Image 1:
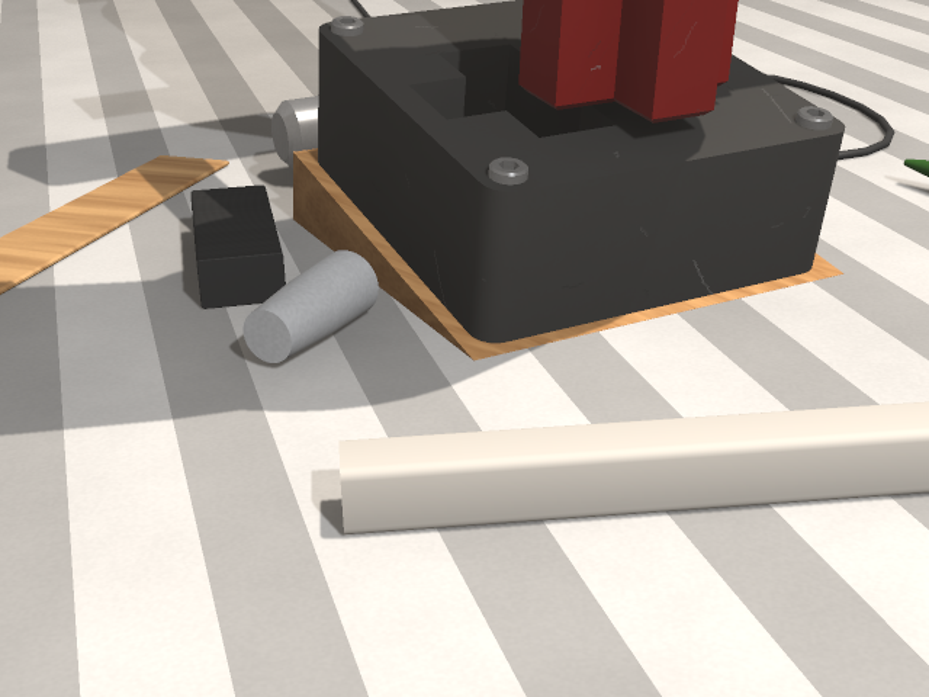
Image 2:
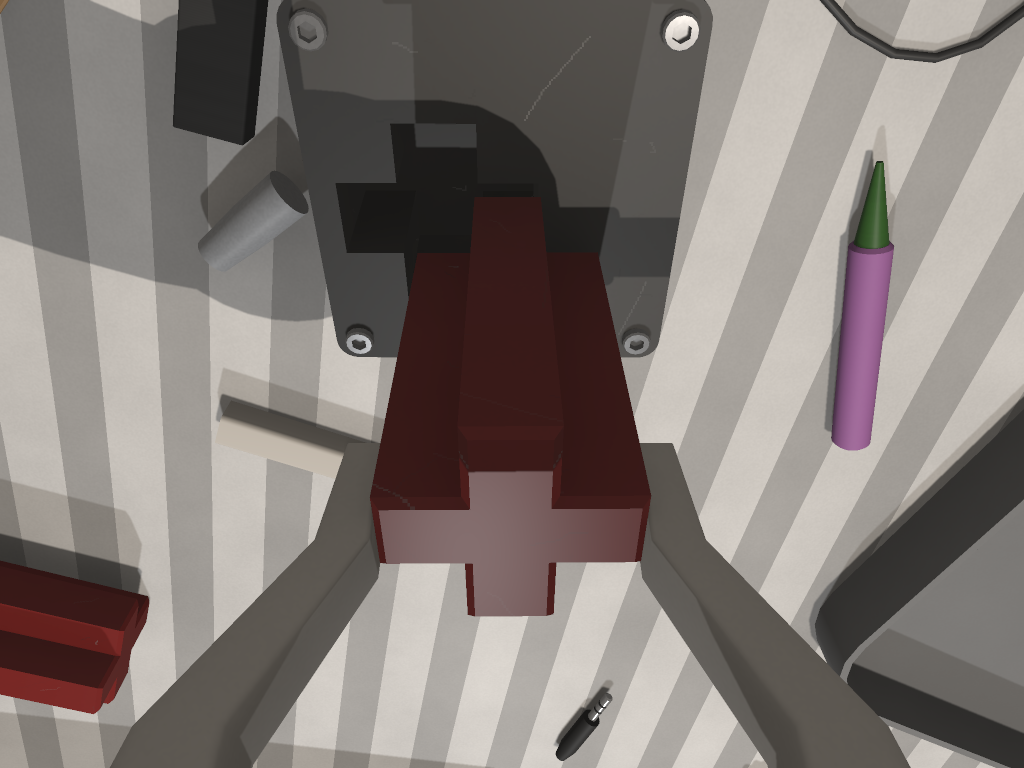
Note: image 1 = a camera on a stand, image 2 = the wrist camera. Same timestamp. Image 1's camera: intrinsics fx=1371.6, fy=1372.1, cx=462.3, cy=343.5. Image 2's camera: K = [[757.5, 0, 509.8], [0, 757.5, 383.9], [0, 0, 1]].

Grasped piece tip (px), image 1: (623, 89)
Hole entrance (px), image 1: (523, 87)
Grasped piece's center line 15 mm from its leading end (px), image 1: (631, 8)
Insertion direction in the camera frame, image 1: [-0.06, 0.83, 0.55]
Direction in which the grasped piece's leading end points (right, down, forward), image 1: [-0.03, 0.87, 0.48]
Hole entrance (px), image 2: (439, 219)
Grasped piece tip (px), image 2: (507, 277)
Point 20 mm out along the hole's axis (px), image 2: (431, 273)
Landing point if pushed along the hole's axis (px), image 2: (507, 270)
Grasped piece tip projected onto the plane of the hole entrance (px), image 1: (621, 103)

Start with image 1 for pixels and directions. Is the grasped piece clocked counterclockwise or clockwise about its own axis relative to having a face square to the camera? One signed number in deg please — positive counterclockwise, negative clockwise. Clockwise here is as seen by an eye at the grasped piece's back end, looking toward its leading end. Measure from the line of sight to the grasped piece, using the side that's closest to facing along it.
35

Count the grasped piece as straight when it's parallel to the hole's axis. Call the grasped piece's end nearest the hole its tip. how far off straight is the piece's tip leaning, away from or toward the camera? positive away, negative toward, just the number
-4°

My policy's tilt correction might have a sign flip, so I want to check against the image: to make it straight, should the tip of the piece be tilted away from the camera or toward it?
The tip should be tilted away from the camera.

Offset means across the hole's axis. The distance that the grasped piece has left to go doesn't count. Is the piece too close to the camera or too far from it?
Too close

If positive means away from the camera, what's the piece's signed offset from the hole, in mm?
-3 mm

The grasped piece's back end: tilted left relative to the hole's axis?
Yes

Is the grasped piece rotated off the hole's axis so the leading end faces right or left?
Right

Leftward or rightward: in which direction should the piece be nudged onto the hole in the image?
Leftward

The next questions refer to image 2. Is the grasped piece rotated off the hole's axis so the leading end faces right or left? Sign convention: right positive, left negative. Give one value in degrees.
0

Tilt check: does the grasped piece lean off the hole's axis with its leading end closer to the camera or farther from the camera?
Farther

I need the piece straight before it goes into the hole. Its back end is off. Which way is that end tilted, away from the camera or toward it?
Toward the camera.
